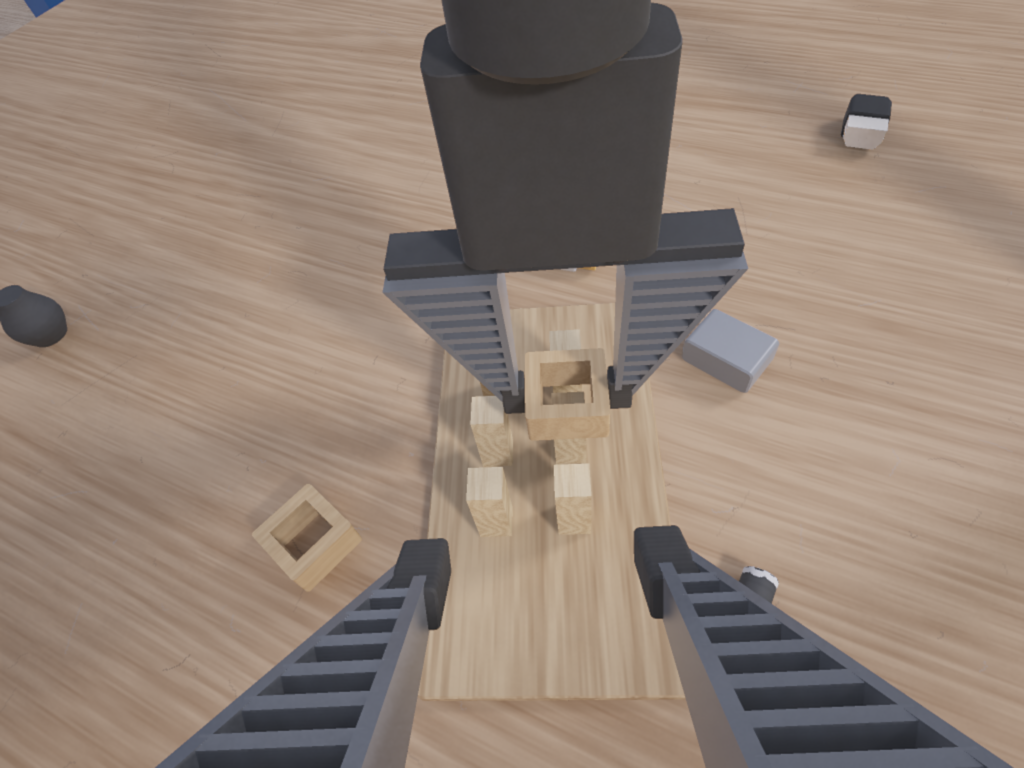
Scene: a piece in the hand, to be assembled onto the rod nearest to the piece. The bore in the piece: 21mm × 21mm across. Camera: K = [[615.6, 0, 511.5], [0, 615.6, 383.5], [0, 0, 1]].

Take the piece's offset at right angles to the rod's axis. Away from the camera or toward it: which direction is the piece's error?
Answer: Toward the camera.
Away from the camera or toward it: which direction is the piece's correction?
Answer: Away from the camera.
